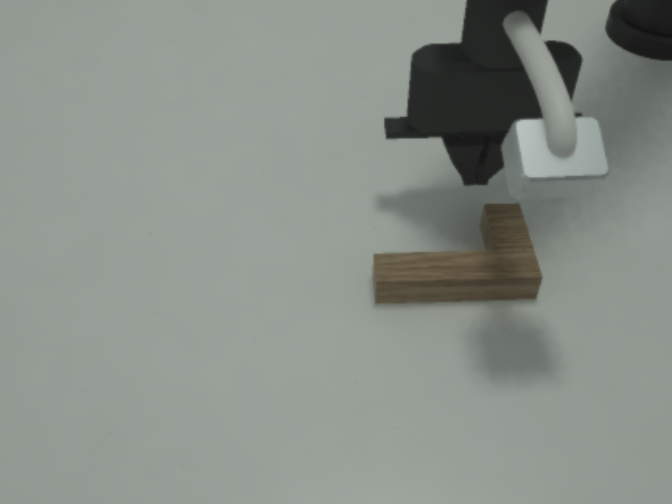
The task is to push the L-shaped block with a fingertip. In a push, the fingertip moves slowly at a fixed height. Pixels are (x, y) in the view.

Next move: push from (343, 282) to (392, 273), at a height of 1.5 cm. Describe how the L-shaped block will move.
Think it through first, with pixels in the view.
In the view, it goes mostly right.
The center of mass is at (470, 264). Projected to the push's height, it's at (471, 259).
The push's line passes through the center of mass.
Pushing right, through the center of mass, slides it with almost no turn.
Answer: It slides along with almost no turn.
